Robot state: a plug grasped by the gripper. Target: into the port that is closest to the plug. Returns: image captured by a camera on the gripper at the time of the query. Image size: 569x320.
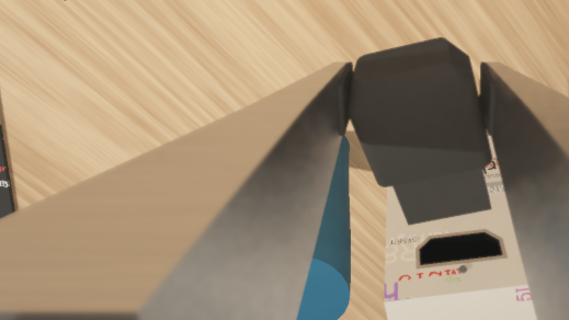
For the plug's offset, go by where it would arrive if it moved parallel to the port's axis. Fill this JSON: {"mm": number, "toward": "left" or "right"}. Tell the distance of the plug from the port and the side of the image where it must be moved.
{"mm": 2, "toward": "right"}

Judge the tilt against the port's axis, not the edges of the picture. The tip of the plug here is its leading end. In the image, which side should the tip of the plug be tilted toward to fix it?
Left

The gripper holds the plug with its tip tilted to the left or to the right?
The tip is tilted to the right.

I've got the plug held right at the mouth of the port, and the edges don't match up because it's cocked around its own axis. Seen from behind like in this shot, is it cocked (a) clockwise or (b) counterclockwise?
a

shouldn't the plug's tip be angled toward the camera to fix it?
yes

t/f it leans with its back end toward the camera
true

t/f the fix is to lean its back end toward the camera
false
